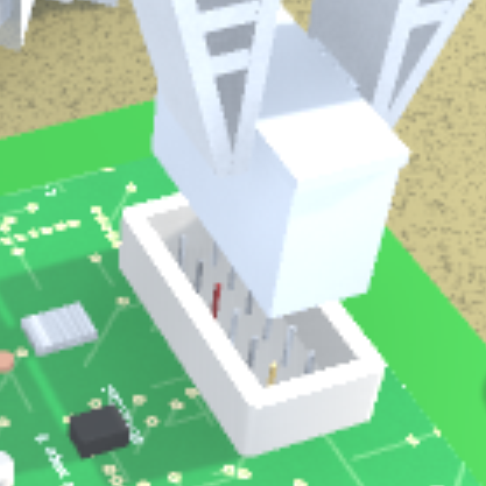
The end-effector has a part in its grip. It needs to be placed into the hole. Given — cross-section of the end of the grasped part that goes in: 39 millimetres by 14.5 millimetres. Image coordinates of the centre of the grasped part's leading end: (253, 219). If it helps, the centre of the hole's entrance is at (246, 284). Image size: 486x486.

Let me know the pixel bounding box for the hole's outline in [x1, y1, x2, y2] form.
[144, 192, 359, 388]
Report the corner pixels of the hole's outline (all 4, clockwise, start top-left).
(144, 216), (233, 192), (359, 359), (262, 388)
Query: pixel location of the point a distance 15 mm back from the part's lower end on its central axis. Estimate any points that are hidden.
(268, 128)
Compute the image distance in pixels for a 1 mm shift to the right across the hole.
6.9
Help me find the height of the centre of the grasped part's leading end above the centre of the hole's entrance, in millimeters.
10.0
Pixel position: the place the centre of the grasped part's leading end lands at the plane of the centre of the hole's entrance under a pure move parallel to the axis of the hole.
(244, 274)
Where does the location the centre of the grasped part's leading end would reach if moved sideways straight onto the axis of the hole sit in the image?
(256, 230)
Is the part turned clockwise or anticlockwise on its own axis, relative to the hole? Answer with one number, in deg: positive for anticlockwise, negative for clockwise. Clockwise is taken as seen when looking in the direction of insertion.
-1
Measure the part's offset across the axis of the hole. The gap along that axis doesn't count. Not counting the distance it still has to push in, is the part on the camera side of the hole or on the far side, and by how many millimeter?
On the far side, 2.2 mm.
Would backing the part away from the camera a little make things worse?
Yes
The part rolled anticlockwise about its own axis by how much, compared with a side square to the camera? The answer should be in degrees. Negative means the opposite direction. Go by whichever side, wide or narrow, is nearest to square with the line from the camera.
32
